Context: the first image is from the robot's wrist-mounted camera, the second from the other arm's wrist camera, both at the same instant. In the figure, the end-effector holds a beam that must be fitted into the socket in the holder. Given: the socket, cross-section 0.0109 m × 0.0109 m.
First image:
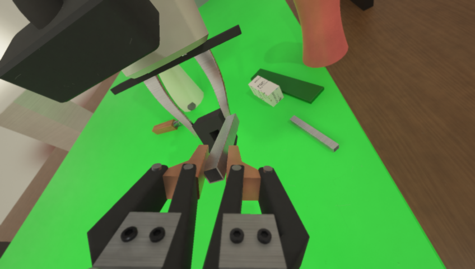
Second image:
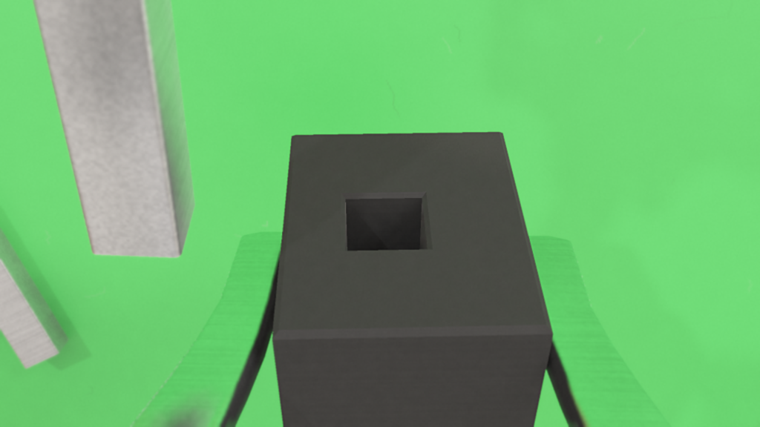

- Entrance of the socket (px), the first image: [216, 135]
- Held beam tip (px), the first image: [233, 119]
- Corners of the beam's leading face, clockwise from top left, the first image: [226, 116], [235, 113], [239, 122], [230, 125]
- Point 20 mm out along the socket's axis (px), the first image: [212, 144]
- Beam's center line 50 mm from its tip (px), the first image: [223, 146]
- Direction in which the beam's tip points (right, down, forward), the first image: [0.12, -0.47, 0.88]
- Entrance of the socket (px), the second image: [385, 220]
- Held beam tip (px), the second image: [145, 226]
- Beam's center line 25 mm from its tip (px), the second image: [111, 30]
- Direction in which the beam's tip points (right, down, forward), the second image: [-0.05, 0.76, 0.64]
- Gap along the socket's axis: 10.4 mm
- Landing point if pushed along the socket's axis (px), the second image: [160, 289]
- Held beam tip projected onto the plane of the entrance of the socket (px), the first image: [234, 115]
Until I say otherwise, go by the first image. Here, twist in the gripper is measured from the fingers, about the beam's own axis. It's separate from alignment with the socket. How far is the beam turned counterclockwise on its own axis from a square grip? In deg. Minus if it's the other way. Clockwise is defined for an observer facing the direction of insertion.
26
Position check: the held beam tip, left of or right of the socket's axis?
Right
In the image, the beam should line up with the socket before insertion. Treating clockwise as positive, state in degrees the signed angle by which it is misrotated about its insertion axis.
+2°
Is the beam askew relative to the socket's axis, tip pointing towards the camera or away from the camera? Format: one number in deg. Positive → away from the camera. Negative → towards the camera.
-2
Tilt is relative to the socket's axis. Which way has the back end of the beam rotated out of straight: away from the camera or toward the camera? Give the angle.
Away from the camera, 2°
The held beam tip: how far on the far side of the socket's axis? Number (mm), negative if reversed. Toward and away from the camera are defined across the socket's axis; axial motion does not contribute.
-28.8
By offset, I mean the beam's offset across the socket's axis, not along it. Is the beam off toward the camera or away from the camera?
toward the camera
